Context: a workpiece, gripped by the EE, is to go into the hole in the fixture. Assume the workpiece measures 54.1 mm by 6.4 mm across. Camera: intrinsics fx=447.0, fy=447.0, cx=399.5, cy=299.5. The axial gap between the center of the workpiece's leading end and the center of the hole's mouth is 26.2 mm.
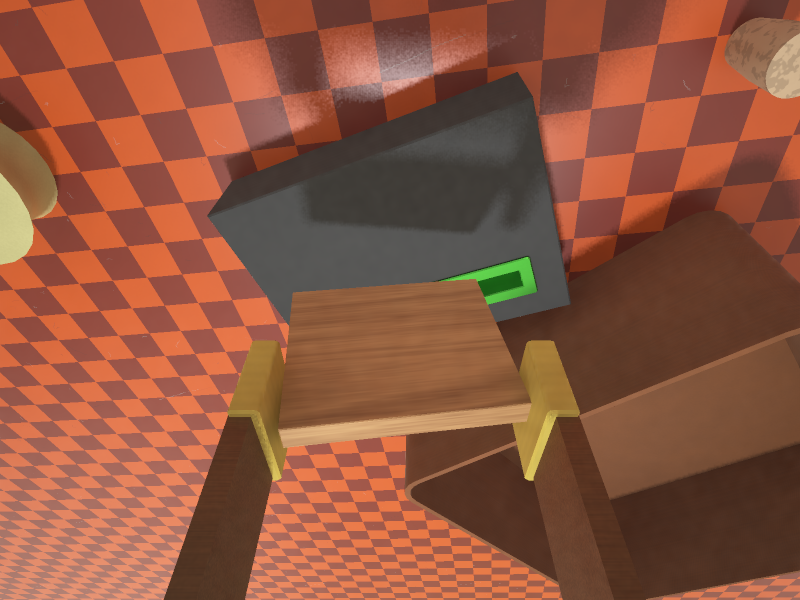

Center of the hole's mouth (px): (447,298)
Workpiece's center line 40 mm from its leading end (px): (403,397)
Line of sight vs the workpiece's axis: 37.0 degrees
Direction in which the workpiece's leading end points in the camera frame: [-0.12, -0.60, 0.79]
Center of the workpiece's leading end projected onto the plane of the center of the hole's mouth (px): (390,245)
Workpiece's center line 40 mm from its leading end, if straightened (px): (376,404)

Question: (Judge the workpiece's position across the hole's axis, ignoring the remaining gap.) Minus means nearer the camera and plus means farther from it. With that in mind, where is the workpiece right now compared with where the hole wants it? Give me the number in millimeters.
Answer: -23.8 mm

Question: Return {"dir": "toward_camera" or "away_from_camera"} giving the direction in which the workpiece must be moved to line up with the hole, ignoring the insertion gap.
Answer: {"dir": "away_from_camera"}

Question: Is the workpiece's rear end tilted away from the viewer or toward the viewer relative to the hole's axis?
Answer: Toward

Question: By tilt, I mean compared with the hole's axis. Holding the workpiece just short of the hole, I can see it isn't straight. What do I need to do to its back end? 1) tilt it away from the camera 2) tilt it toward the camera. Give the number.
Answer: 1

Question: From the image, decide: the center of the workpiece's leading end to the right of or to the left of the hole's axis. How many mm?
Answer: Left, 20.4 mm

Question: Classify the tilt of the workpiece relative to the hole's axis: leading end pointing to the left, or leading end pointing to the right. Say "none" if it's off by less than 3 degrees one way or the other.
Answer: Left

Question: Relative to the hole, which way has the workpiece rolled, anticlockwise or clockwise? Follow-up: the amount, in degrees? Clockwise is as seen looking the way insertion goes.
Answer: Clockwise, 21.1 degrees

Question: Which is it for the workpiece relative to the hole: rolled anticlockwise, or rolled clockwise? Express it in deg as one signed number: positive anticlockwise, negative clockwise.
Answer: -21.1
